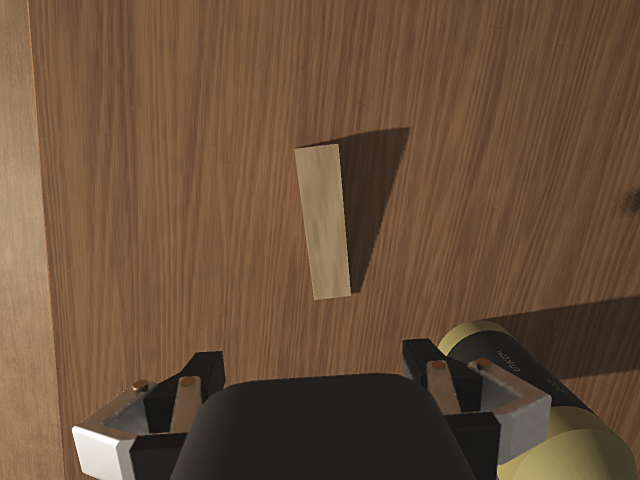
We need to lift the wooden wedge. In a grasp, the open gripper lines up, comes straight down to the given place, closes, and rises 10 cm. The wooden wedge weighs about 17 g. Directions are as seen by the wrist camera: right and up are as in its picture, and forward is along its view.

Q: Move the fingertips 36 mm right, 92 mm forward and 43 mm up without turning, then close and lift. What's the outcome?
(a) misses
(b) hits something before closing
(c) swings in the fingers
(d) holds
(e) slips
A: b
